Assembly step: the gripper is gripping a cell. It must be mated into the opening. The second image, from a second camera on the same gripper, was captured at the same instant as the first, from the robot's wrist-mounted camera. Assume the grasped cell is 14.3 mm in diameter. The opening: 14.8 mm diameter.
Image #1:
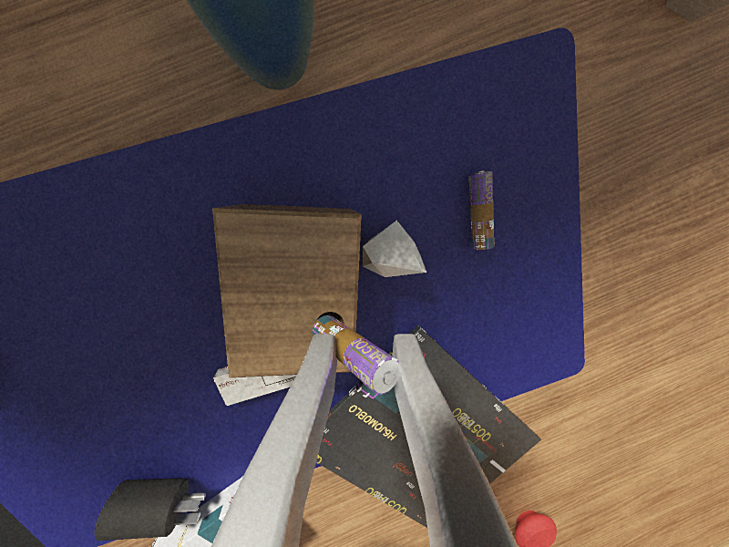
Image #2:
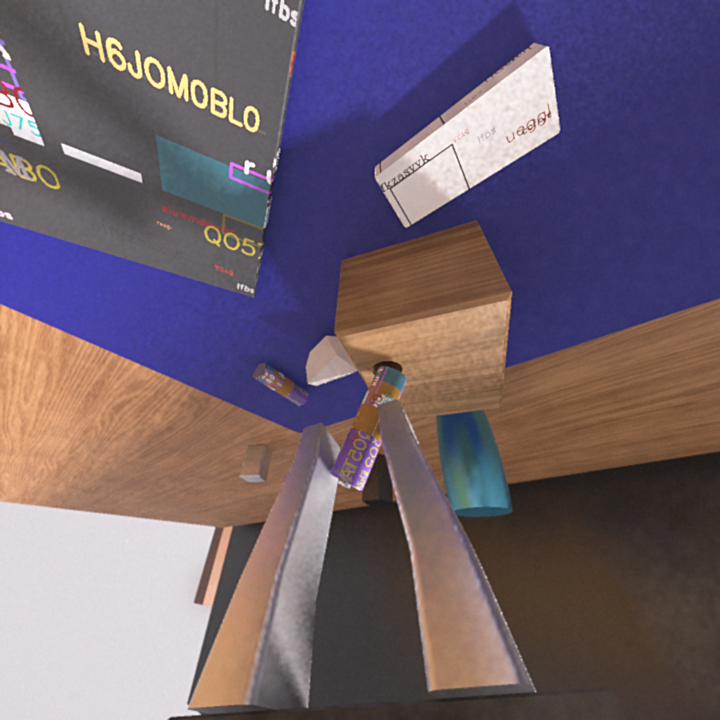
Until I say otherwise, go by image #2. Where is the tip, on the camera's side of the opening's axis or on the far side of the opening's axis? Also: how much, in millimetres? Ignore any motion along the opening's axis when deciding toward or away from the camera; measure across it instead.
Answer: camera's side, 1.1 mm
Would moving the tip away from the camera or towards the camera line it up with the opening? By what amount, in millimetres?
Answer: away, 1.1 mm
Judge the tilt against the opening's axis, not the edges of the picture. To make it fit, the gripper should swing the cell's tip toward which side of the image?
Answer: Left
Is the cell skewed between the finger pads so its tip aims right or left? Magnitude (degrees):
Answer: right, 35 degrees
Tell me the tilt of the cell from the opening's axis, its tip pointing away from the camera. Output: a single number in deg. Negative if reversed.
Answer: -10
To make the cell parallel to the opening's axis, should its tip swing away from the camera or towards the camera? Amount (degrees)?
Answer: away, 10 degrees
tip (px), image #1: [324, 328]
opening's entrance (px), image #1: [329, 324]
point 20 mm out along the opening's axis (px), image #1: [331, 344]
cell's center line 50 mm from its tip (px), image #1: [387, 376]
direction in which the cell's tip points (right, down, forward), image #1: [-0.57, -0.19, 0.80]
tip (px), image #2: [392, 373]
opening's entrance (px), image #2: [386, 370]
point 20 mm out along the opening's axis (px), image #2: [388, 408]
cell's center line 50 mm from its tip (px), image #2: [345, 482]
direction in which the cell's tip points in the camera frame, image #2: [0.42, -0.82, 0.39]
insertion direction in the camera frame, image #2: [0.02, -0.78, 0.62]
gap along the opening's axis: 3.1 mm
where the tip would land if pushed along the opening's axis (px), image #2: [392, 368]
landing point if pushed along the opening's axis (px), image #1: [324, 325]
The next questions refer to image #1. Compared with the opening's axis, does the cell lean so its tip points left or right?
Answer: left
